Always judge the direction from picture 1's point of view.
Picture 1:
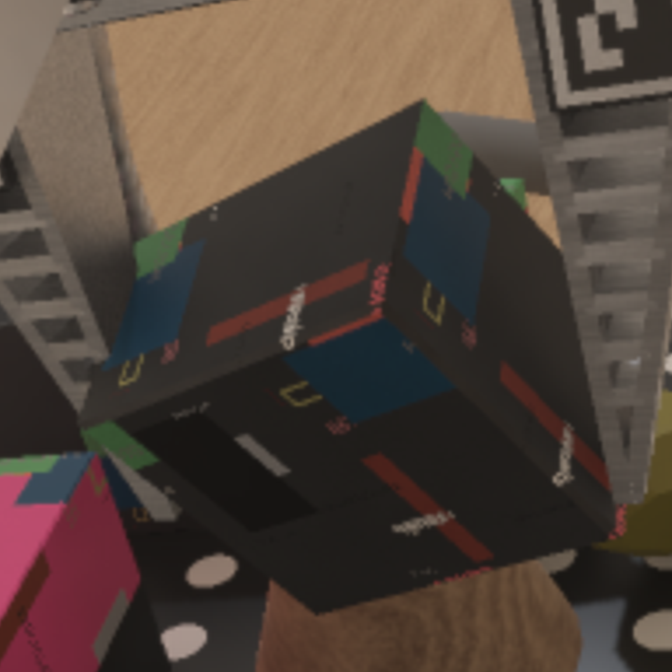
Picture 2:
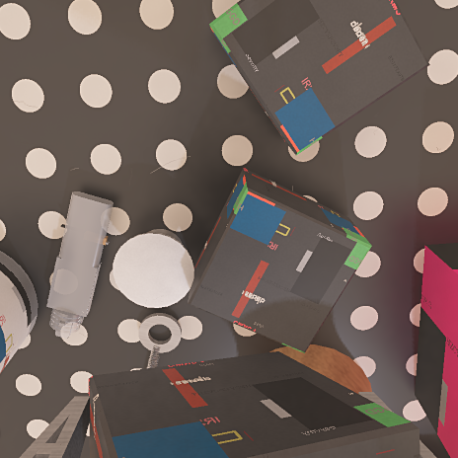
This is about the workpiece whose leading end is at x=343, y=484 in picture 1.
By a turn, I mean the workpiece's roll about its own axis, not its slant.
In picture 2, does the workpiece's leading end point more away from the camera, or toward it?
toward
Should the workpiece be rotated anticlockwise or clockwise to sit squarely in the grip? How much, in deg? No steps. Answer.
clockwise, 21°
